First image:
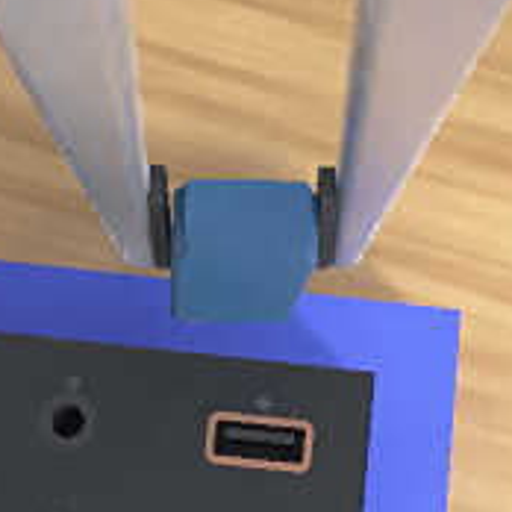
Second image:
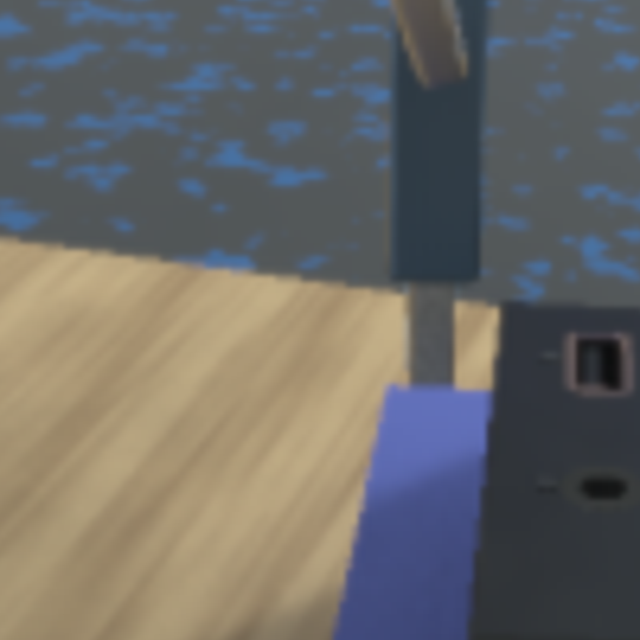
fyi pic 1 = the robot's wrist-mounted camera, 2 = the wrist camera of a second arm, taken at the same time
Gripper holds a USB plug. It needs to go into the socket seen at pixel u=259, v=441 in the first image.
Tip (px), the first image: (226, 306)
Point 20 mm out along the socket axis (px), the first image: (261, 427)
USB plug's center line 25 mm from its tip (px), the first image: (235, 267)
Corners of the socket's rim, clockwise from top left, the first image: (216, 418), (306, 428), (302, 464), (212, 455)
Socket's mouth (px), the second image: (600, 362)
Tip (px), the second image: (429, 365)
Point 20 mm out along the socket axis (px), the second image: (612, 190)
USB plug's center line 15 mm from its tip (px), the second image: (432, 229)
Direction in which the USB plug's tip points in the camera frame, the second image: [-0.06, 0.94, 0.34]
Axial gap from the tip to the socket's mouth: 1.8 mm
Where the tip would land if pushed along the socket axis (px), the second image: (428, 381)
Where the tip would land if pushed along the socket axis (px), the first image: (226, 309)

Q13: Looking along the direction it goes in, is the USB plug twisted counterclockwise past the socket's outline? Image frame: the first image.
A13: Yes.

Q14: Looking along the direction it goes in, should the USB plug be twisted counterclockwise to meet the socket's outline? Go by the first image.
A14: No.

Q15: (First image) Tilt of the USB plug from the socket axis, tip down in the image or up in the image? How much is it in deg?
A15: 0.3 deg down

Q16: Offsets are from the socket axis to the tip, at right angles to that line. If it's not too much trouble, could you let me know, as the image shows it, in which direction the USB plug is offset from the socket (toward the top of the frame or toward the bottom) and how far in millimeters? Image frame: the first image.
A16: Toward the top of the frame, 18.6 mm

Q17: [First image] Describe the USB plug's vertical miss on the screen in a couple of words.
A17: Too far up

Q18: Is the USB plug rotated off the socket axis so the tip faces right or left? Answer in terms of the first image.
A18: Left

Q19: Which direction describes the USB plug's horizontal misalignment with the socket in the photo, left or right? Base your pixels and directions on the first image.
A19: Left

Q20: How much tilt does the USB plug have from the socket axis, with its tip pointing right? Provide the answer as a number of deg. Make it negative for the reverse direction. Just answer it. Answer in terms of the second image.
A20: 0.6
